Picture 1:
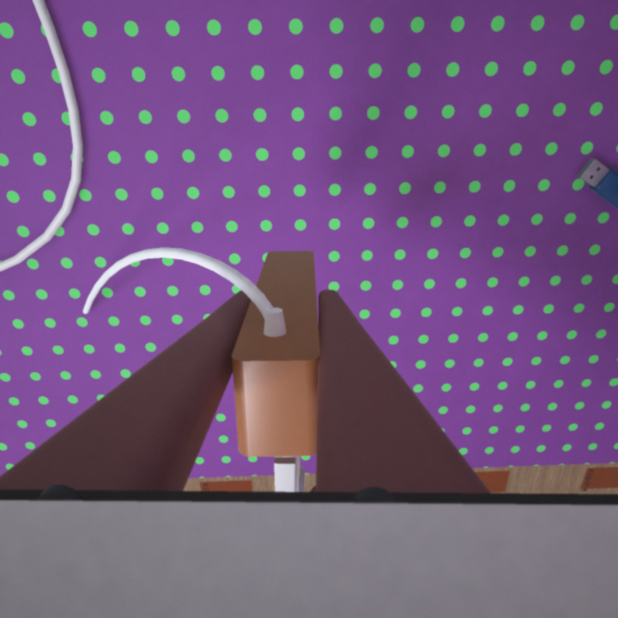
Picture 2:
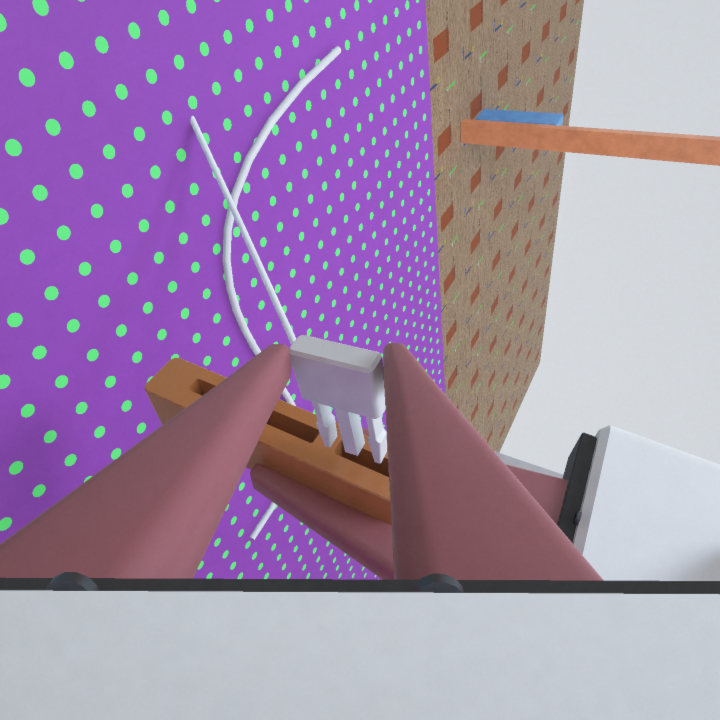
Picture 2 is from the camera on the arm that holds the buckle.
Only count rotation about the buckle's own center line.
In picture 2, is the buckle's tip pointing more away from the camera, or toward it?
Away
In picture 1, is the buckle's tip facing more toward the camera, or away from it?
Toward
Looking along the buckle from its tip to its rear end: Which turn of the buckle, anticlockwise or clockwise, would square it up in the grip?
Clockwise
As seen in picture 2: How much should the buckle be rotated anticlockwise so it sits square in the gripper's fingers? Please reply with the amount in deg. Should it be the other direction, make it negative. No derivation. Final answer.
+25
